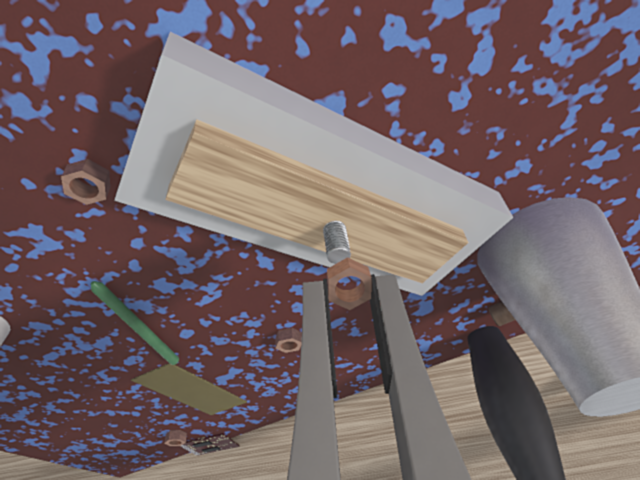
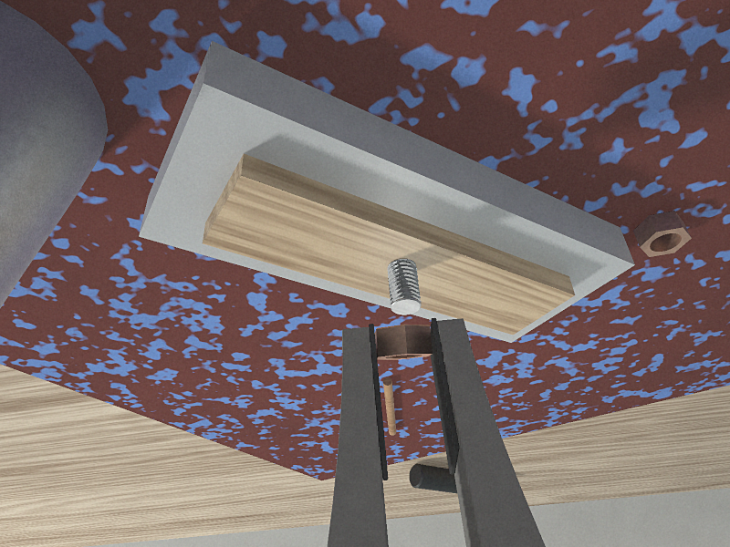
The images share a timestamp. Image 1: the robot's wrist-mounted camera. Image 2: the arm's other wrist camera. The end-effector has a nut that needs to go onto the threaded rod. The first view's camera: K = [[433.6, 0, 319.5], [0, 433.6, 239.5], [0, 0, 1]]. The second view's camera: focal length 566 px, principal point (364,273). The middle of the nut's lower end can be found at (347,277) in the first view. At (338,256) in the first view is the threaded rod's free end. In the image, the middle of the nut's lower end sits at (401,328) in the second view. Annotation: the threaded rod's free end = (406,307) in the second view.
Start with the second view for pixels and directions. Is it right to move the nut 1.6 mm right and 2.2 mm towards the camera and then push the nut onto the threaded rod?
No. That move goes the wrong way. Swing the nut's rear end 22° towards the camera, pivoting on its leading end. Shift the nut 1.6 mm right and 2.2 mm away from the camera. Then push it straight on.
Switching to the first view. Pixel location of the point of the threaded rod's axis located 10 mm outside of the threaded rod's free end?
(342,281)
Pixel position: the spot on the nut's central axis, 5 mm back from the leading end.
(349,286)
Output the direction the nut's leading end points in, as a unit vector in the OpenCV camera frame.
[-0.06, -0.42, 0.91]
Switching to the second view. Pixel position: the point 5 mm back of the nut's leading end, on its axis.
(403,349)
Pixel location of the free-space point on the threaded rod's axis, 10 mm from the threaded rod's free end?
(409,342)
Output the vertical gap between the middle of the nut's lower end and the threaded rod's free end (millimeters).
7.2 mm
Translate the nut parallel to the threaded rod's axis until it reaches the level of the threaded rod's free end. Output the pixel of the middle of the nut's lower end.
(399,303)
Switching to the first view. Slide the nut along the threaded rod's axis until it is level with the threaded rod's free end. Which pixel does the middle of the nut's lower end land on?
(344,260)
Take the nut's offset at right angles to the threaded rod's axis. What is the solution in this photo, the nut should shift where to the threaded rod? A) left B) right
A
